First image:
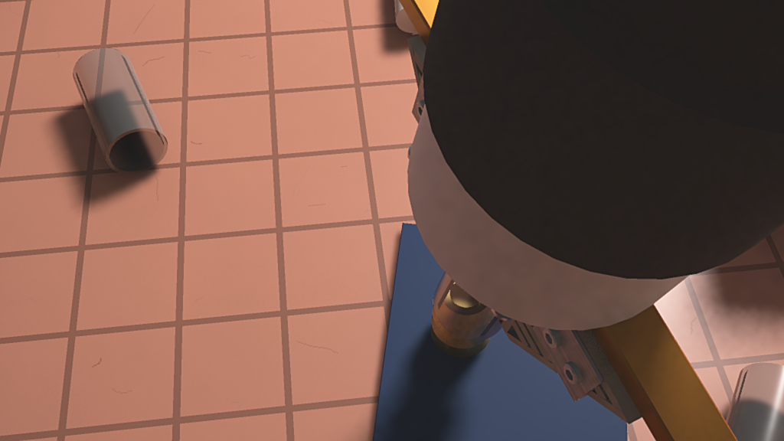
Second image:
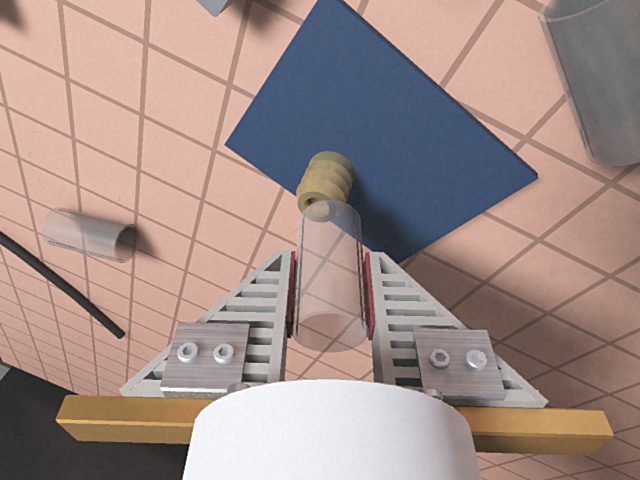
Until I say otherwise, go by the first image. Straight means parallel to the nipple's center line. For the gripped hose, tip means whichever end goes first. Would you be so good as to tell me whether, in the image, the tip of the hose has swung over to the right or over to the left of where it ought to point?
It has swung 9° over to the left.
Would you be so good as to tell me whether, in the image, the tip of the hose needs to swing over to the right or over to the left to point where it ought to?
It needs to swing 9° over to the right.
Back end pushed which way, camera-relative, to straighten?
Away from the camera.
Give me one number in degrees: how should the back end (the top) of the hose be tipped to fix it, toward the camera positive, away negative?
-11°
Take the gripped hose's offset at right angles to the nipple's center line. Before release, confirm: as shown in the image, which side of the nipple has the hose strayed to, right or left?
Right
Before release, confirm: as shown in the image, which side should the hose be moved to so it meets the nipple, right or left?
Left
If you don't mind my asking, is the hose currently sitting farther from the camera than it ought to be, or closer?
closer
